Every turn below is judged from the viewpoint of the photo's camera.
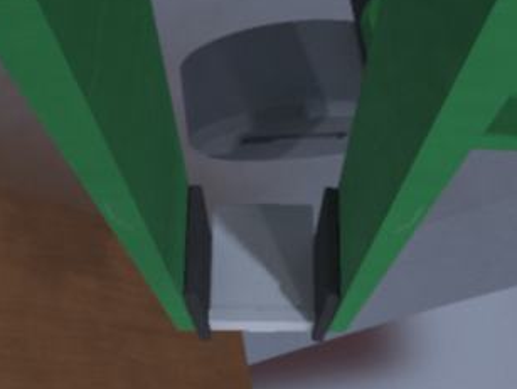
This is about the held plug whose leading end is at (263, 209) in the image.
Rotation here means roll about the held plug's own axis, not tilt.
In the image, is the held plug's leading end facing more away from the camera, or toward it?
Away

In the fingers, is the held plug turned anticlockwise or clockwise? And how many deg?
0°
